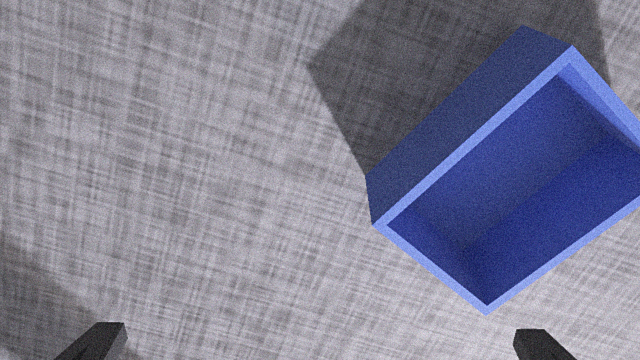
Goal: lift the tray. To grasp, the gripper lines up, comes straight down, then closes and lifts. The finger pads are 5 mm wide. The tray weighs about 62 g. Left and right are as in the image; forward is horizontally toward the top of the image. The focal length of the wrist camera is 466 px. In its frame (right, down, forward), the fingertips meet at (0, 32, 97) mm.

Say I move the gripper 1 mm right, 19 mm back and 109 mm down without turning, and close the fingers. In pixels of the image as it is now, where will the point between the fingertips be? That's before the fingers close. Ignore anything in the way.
(326, 180)

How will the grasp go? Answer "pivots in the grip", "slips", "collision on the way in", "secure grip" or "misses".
secure grip
